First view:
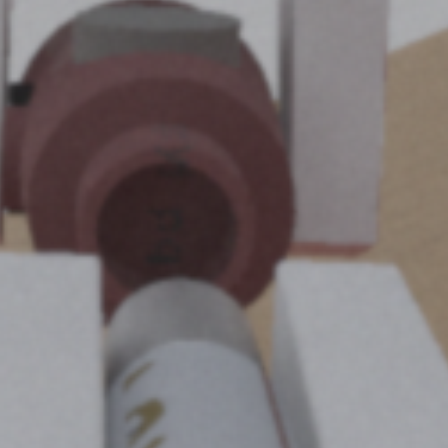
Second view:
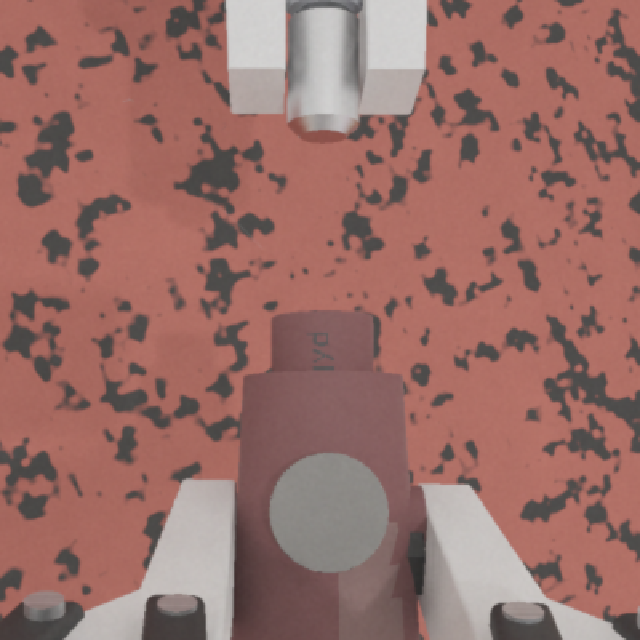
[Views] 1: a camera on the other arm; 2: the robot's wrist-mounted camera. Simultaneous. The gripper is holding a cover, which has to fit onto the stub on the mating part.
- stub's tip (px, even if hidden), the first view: (179, 347)
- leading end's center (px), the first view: (166, 232)
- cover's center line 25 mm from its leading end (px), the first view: (154, 174)
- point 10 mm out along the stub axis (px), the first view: (173, 313)
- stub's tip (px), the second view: (323, 136)
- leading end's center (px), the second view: (322, 317)
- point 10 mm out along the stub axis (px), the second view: (323, 198)
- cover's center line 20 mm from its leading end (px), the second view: (323, 445)
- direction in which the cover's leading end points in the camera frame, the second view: [0.00, -1.00, 0.10]
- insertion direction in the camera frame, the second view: [0.01, -1.00, 0.09]
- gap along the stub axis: 0.0294 m
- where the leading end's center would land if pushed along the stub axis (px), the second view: (322, 132)
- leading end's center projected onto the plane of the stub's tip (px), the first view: (182, 318)
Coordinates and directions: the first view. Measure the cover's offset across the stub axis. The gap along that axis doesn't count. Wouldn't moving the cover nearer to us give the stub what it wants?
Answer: No
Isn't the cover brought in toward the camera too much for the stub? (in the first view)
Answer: Yes
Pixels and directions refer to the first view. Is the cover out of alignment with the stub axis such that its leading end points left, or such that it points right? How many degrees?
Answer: 0 deg
